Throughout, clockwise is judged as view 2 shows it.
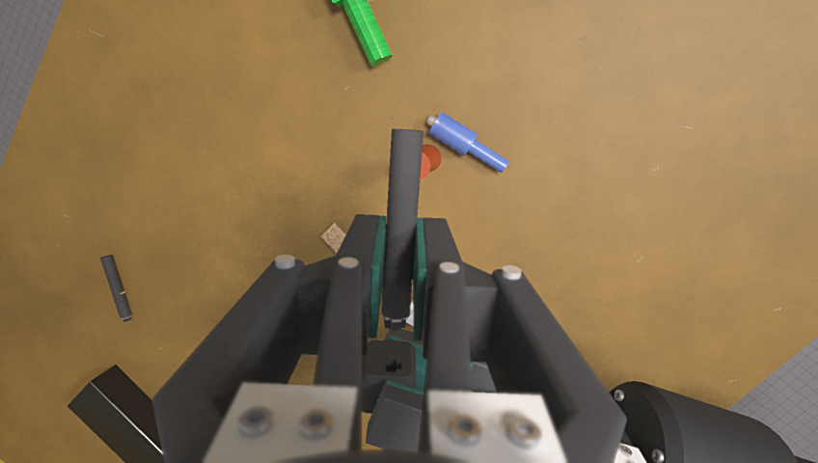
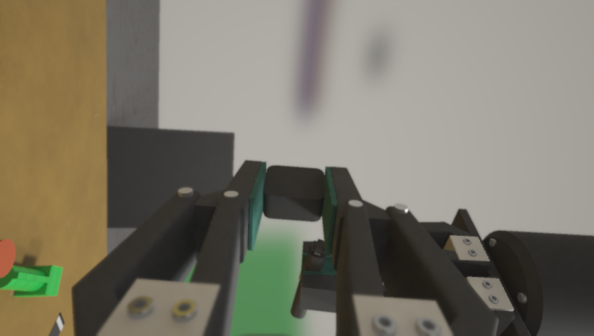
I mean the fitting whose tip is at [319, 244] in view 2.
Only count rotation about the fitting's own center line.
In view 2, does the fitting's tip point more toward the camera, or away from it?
Toward

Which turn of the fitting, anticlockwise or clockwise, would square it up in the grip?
Anticlockwise

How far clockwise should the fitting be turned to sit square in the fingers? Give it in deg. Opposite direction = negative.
-10
